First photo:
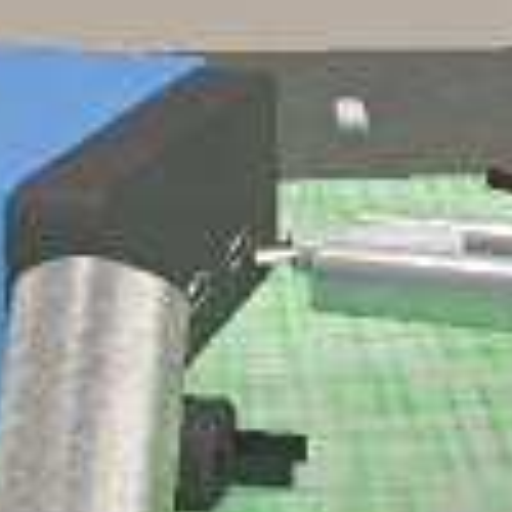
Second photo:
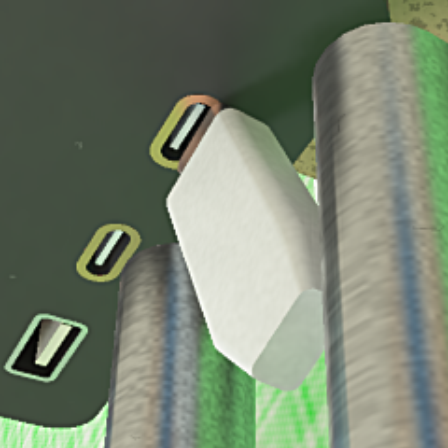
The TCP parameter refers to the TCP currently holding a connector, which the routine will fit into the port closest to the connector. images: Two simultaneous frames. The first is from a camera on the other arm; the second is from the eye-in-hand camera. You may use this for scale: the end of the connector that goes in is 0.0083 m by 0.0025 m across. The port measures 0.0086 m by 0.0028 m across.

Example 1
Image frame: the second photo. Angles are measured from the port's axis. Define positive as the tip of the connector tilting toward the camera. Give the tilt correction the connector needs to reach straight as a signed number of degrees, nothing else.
25

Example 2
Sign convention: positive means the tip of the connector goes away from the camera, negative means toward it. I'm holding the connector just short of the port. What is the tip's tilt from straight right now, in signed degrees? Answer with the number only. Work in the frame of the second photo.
25

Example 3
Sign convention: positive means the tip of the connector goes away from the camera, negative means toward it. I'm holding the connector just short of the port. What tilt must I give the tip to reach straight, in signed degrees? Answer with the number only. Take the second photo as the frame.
-25

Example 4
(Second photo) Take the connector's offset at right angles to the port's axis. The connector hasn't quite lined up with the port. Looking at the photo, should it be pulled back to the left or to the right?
It should be pulled back to the left.

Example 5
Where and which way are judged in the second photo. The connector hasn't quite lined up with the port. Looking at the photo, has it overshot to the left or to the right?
It has overshot to the right.

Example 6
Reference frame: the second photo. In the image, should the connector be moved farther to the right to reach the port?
No

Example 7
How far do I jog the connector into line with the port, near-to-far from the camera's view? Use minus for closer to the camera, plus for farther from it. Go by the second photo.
+1.0 mm

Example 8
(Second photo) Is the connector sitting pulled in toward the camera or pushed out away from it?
Pulled in toward the camera, 1.0 mm.

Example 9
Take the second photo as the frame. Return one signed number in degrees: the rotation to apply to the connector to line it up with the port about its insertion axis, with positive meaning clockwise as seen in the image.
-7

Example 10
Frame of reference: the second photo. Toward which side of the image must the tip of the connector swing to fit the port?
Right
